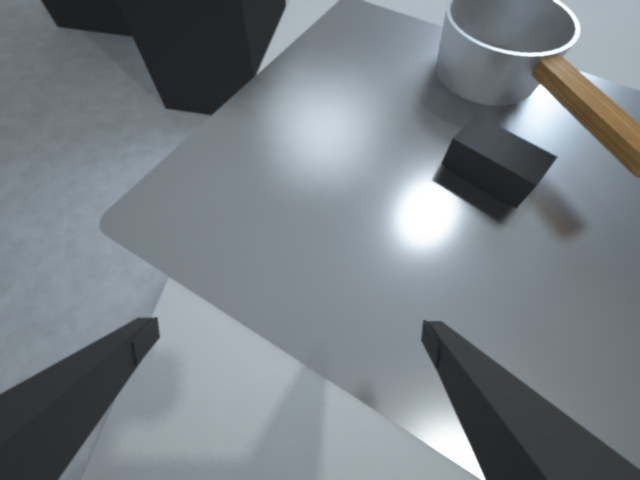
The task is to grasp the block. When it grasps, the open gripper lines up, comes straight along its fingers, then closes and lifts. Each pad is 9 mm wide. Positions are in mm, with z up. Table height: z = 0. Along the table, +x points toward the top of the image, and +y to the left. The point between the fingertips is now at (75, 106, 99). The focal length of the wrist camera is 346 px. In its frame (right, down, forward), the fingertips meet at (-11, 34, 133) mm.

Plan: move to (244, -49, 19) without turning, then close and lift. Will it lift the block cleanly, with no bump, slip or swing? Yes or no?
Yes

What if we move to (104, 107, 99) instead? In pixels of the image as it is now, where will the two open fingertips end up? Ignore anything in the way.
(171, 259) and (409, 262)

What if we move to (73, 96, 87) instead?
(194, 339) and (438, 342)
